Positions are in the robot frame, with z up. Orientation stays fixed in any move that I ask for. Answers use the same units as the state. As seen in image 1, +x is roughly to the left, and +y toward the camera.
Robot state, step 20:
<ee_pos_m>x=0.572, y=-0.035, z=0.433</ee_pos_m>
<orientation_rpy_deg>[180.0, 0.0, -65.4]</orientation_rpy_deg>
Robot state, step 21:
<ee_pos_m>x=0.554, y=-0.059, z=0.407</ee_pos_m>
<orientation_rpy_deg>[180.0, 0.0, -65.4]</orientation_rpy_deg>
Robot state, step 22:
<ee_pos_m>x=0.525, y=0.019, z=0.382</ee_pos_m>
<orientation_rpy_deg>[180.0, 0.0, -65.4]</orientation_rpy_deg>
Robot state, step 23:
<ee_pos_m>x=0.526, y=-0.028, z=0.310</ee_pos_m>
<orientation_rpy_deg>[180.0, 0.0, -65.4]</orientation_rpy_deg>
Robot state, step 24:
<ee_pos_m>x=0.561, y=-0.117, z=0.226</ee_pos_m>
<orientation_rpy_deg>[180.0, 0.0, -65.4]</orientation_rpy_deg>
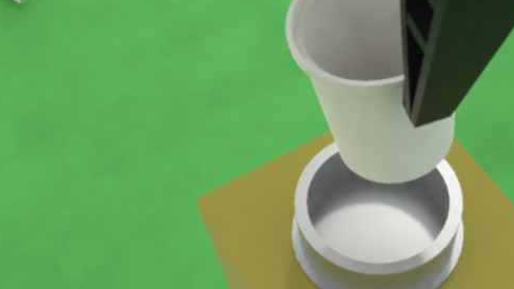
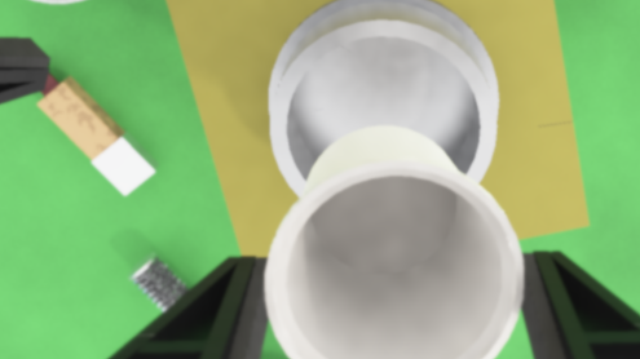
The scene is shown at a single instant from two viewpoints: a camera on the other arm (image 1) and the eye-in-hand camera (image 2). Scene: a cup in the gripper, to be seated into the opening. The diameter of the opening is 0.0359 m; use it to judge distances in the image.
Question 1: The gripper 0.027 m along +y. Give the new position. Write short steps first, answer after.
Now at x=0.561, y=-0.117, z=0.226
Move by x=0.000, y=0.027, z=0.000
x: 0.561 + 0.000 = 0.561
y: -0.117 + 0.027 = -0.090
z: 0.226 + 0.000 = 0.226
Final answer: x=0.561, y=-0.090, z=0.226
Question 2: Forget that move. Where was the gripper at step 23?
x=0.526, y=-0.028, z=0.310
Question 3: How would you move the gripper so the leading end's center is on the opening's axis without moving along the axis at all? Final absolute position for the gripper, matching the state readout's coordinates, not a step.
x=0.564, y=-0.116, z=0.226
